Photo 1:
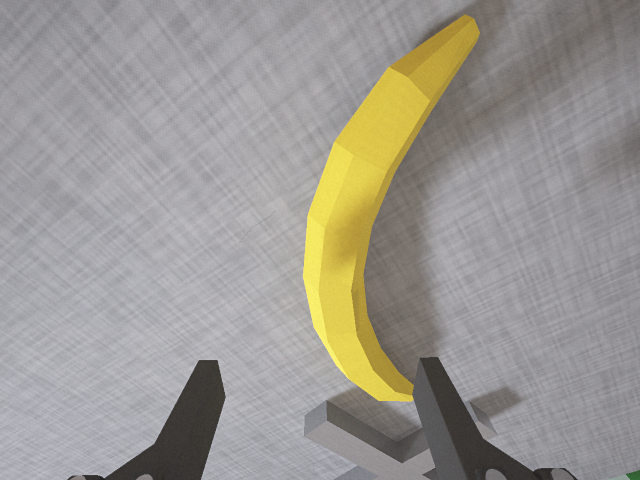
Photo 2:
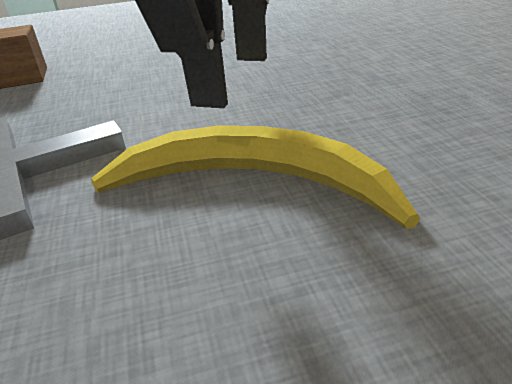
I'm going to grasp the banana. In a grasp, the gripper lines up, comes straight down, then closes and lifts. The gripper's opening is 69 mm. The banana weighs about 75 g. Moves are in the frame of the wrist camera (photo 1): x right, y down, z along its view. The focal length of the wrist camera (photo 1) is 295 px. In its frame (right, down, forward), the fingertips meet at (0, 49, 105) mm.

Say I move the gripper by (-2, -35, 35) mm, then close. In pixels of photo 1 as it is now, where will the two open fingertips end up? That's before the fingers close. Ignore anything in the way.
(243, 271) and (388, 270)

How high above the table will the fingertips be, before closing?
8 mm

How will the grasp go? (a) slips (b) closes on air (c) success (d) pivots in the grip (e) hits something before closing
c
